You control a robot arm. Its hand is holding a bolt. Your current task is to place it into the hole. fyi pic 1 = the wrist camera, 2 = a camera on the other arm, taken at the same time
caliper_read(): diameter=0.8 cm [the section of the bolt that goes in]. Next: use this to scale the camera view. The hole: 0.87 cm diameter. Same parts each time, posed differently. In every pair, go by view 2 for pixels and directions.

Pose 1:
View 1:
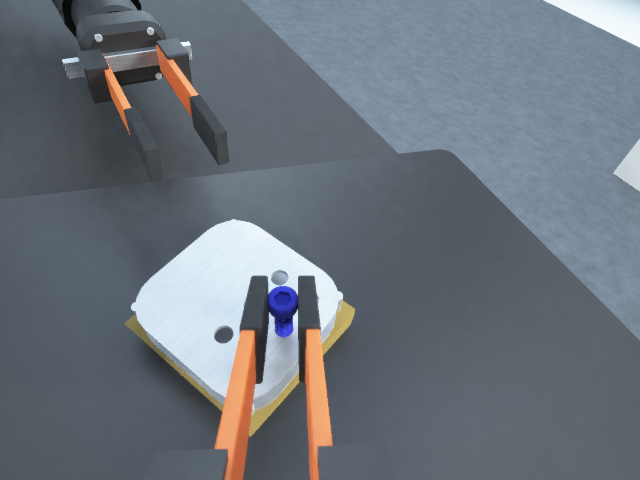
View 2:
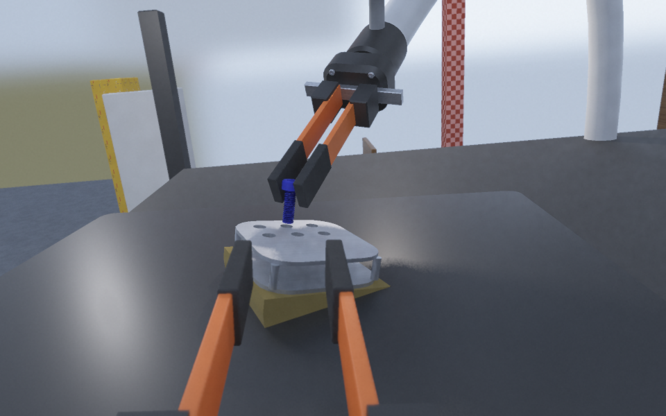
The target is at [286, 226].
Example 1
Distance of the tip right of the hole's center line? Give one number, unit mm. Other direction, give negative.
0.6
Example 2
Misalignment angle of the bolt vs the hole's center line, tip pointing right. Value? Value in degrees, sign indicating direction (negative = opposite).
0
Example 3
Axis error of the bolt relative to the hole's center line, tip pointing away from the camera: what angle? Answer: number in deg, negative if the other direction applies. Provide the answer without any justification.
0
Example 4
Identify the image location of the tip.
[287, 222]
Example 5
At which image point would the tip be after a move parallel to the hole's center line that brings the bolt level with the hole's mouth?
[287, 225]

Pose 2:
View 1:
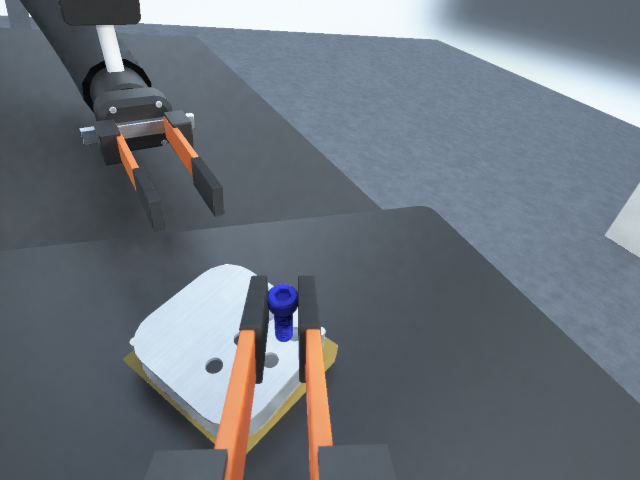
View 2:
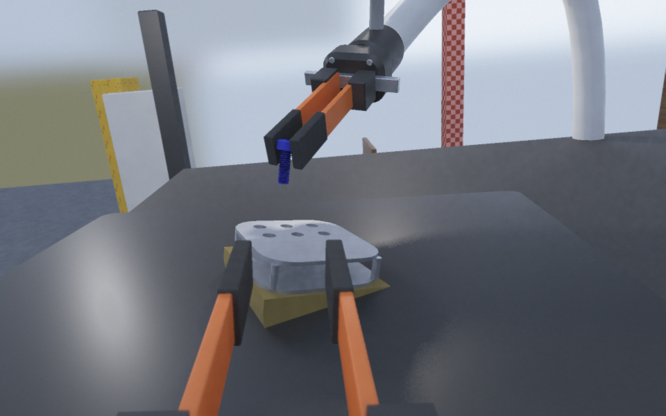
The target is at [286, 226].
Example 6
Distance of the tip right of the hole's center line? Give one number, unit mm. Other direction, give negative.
-4.9
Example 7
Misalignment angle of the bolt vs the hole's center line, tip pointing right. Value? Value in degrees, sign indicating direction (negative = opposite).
0
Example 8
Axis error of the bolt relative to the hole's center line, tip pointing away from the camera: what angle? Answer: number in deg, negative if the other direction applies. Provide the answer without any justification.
0
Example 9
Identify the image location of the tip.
[283, 183]
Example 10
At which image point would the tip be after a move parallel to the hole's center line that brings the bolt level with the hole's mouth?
[279, 222]
